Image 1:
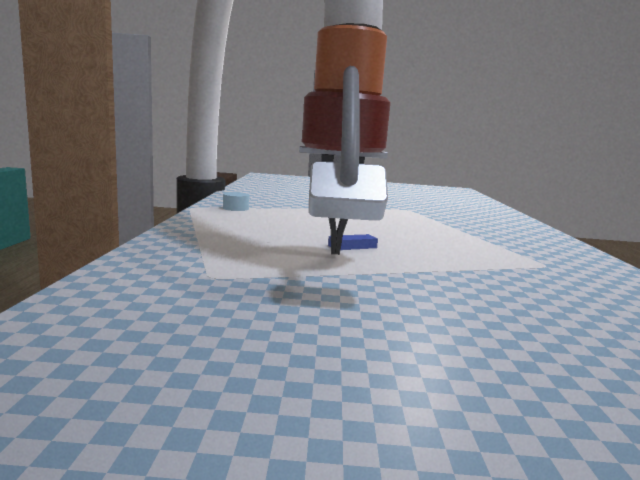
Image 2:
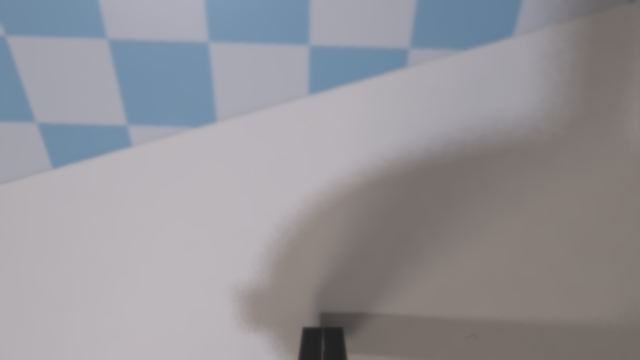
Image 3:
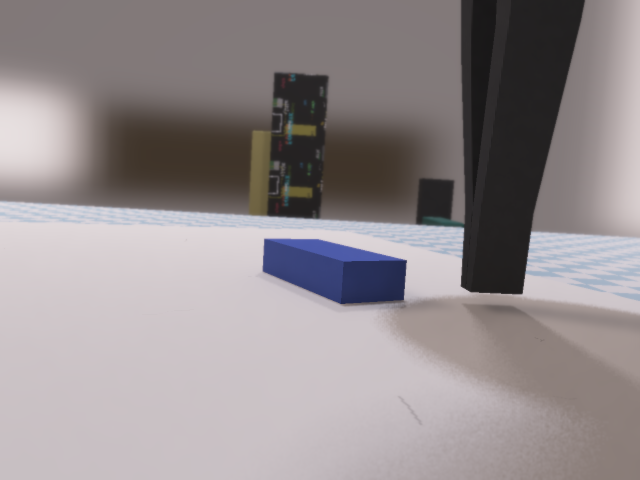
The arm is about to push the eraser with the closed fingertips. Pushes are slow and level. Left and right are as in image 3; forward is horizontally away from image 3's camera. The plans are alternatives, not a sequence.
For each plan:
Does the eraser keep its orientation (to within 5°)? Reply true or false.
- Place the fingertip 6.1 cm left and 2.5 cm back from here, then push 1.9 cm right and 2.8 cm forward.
false
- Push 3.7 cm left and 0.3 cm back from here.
false
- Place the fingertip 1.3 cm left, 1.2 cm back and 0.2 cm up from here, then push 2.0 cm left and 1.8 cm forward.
true
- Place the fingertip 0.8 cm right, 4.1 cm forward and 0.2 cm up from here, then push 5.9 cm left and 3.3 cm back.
false
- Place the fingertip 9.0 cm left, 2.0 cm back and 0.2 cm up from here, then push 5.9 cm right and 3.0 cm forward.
false
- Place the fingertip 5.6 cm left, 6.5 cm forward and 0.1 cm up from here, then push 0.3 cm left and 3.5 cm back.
false
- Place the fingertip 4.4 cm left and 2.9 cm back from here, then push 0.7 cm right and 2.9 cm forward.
false
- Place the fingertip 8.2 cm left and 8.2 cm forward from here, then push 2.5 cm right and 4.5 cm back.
true
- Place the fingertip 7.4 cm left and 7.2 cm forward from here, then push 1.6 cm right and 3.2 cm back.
true
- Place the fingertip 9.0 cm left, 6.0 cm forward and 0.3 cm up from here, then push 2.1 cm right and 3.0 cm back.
true
